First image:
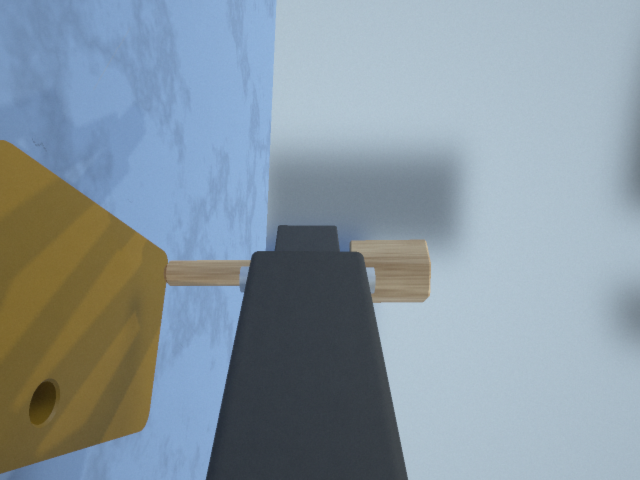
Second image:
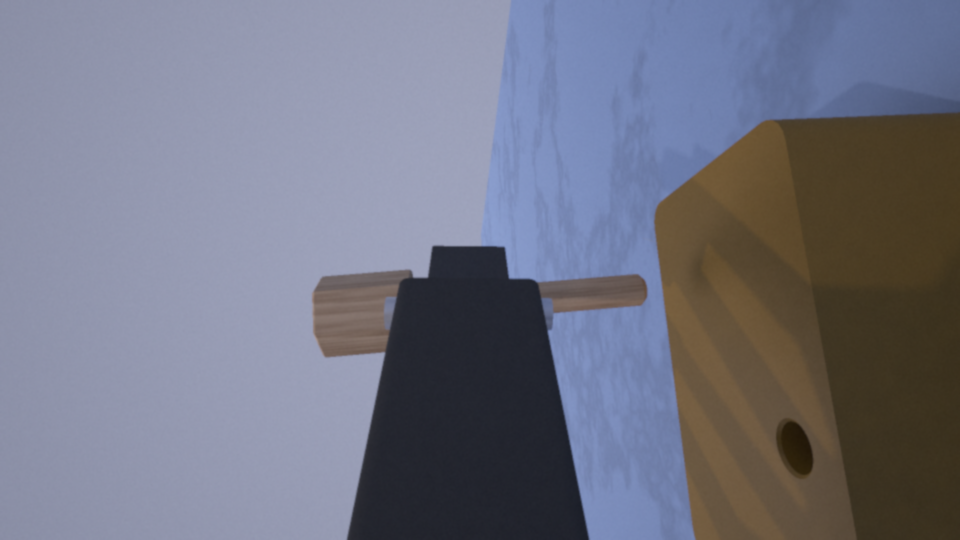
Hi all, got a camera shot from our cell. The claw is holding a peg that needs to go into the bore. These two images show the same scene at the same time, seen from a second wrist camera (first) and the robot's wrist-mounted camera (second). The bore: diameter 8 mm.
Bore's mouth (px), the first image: x=45, y=402
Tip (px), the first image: x=167, y=273
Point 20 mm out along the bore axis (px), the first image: x=145, y=406
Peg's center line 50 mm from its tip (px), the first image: x=344, y=272
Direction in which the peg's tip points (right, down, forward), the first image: [-1.00, 0.01, 0.07]
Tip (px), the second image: x=643, y=289
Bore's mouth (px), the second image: x=793, y=448
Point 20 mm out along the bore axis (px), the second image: x=668, y=457
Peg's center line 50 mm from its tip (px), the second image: x=421, y=308
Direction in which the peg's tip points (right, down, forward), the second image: [1.00, -0.08, 0.04]
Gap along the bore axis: 8.7 mm
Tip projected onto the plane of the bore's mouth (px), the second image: x=681, y=287
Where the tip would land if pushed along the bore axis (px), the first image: x=137, y=272
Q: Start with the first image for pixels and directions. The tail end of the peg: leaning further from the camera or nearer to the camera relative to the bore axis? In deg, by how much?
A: Nearer, 1°
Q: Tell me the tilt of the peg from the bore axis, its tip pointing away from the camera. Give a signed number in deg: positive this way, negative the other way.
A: 1
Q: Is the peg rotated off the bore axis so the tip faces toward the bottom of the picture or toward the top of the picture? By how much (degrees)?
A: Down, 1°
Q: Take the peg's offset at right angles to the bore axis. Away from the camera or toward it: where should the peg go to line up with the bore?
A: Toward it
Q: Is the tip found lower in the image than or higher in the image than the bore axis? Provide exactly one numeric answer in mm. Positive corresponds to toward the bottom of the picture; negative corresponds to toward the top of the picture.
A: -30.0
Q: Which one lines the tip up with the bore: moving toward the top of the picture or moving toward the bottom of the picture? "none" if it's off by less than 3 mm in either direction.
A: Down
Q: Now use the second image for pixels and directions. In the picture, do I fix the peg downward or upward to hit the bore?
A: Fix it downward in the picture.
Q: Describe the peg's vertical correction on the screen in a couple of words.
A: Move it down
